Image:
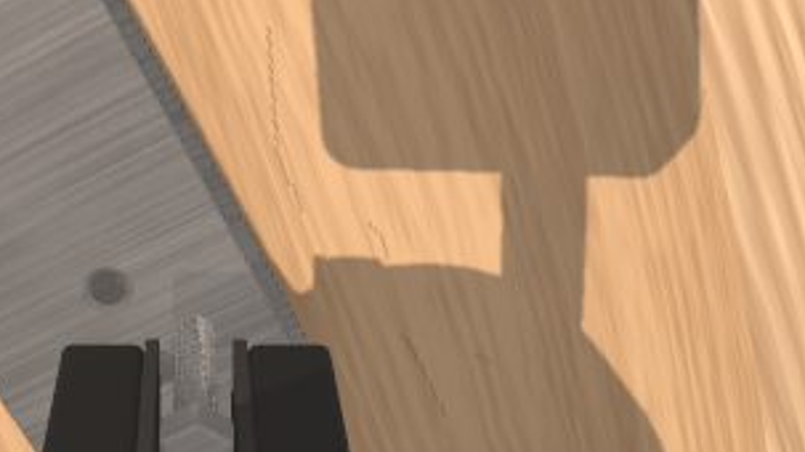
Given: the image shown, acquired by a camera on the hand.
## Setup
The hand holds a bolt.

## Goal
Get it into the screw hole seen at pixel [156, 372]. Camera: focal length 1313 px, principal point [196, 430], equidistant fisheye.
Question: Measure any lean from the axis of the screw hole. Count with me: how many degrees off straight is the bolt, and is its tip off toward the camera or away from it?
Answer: 2 degrees, toward the camera.

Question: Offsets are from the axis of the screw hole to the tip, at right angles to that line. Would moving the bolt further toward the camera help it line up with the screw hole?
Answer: No

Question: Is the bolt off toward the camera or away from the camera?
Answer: toward the camera

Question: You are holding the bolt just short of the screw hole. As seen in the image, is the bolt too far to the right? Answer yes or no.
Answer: Yes

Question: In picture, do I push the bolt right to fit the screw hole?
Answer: No

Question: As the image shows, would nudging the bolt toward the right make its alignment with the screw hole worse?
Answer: Yes
